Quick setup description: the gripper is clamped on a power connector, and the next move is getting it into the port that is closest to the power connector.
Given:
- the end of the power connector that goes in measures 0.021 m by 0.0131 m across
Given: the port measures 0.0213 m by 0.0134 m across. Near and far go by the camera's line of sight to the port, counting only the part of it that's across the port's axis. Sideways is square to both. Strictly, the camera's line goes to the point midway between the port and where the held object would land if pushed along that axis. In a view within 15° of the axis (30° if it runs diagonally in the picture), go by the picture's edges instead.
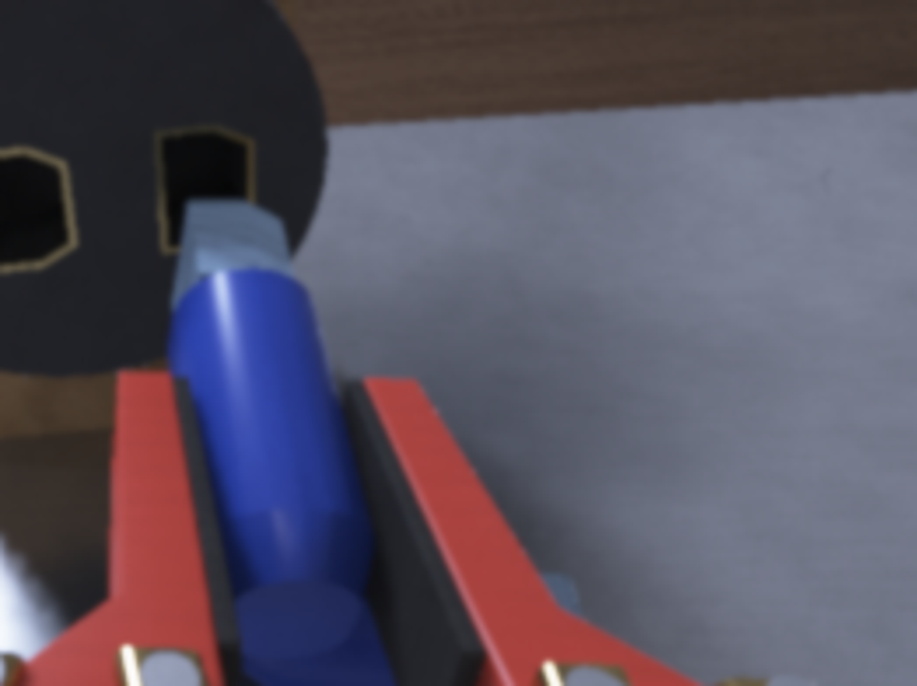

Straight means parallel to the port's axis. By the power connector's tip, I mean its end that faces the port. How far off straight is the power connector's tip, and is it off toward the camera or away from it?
8°, toward the camera
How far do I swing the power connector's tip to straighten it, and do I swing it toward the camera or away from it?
8°, away from the camera
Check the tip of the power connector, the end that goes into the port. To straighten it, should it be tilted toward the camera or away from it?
Away from it
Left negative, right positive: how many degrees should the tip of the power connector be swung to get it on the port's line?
-5°
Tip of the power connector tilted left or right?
Right
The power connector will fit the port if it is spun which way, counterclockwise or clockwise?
counterclockwise
